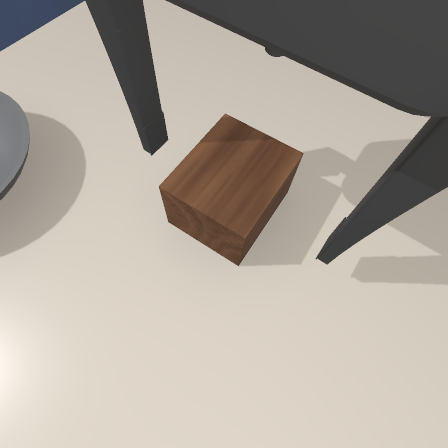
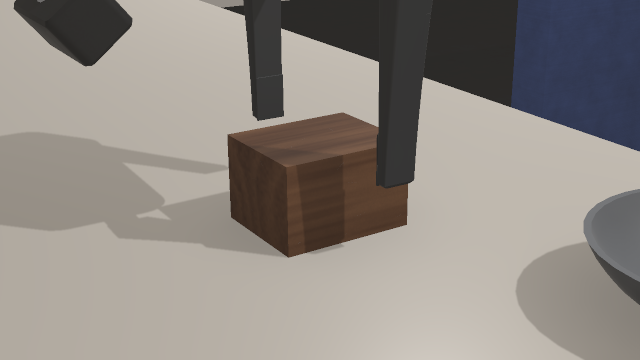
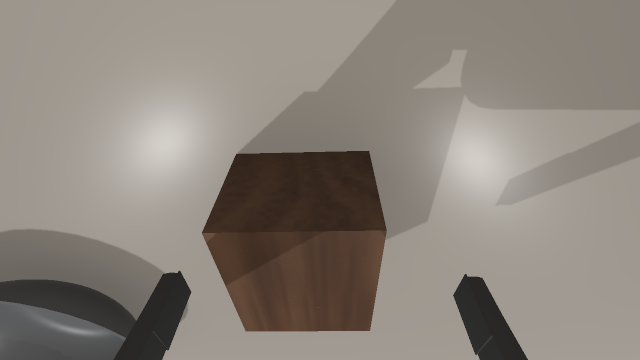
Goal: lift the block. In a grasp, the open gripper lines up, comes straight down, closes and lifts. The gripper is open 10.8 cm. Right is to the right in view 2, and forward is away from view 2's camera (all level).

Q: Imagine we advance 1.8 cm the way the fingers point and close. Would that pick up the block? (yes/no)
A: yes
